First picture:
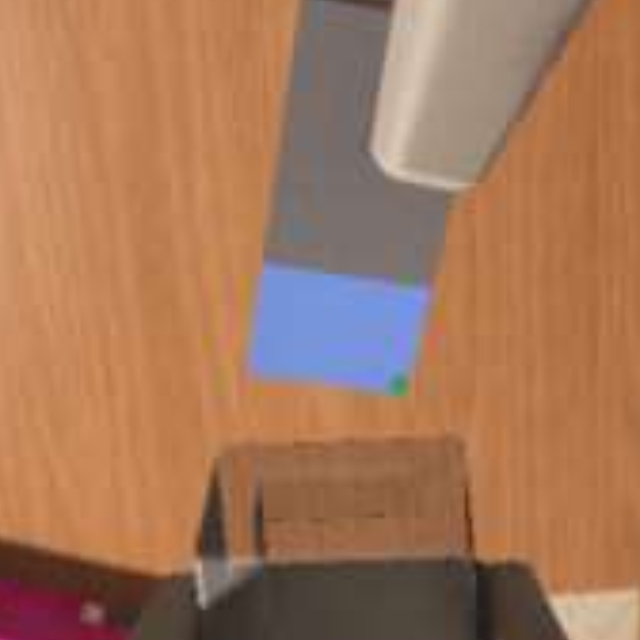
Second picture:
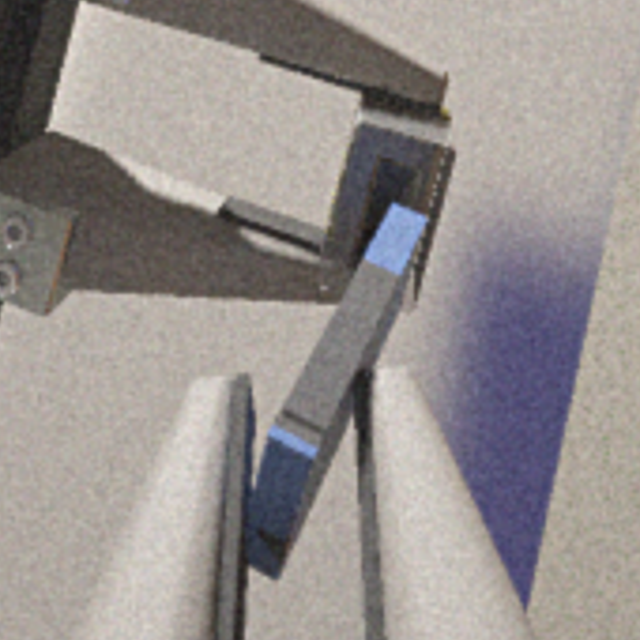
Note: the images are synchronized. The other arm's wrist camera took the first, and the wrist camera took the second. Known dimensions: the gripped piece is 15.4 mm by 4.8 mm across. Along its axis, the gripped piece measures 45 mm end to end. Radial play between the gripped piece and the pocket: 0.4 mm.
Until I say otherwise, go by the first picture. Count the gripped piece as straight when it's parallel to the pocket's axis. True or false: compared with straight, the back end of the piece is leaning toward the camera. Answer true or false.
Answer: true

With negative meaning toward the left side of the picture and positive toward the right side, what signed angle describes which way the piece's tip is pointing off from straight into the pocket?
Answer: -11°

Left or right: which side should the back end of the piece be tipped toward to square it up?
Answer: Left

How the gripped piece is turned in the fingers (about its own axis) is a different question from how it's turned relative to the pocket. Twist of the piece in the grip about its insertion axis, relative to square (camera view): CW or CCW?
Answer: CW

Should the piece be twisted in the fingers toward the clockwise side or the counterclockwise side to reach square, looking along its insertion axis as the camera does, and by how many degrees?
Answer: the counterclockwise side, 19 degrees

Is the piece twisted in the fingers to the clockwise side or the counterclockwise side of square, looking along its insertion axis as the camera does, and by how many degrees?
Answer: the clockwise side, 19 degrees

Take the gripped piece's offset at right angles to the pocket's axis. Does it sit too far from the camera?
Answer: Yes.

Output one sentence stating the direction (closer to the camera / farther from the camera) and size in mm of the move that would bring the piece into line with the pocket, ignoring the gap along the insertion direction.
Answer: Move it 2.0 mm closer to the camera.

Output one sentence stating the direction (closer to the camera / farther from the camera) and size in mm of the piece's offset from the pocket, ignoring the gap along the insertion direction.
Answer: The piece is 2.0 mm farther from the camera.
